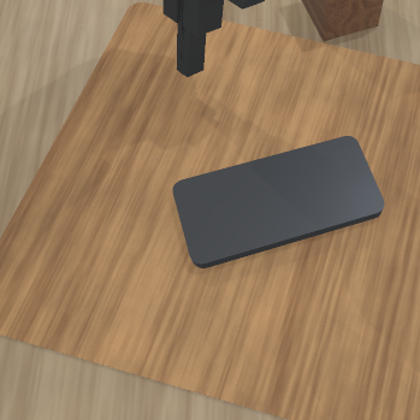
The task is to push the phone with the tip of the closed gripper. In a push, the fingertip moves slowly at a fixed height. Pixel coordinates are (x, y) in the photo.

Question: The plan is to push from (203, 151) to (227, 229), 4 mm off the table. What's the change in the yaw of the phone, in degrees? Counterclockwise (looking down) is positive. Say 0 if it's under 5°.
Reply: 32
